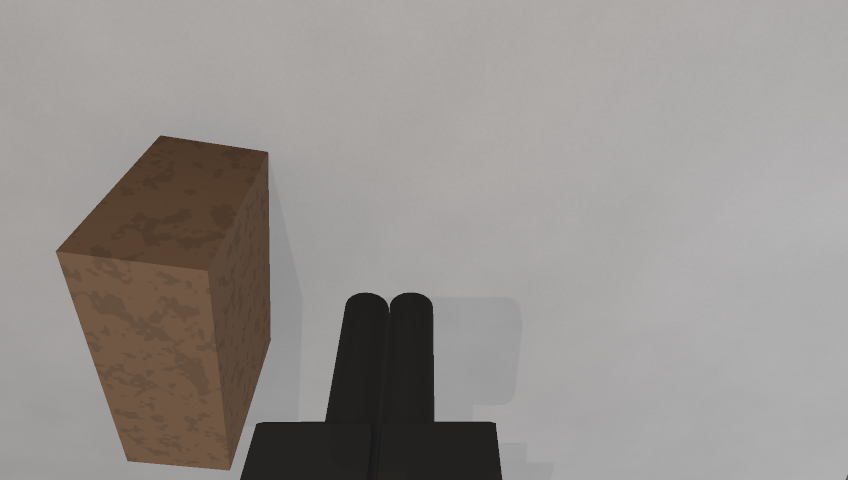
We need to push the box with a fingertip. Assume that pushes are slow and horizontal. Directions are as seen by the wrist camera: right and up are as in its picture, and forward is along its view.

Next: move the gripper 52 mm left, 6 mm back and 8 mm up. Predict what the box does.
It slides, and turns counterclockwise by about 35° (seen from above).

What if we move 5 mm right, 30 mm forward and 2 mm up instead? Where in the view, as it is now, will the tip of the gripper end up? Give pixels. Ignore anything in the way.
(412, 297)

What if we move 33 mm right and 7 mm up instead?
(522, 289)

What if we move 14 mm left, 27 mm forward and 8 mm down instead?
(350, 329)

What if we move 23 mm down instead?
(390, 411)

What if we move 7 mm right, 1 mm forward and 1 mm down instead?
(419, 321)
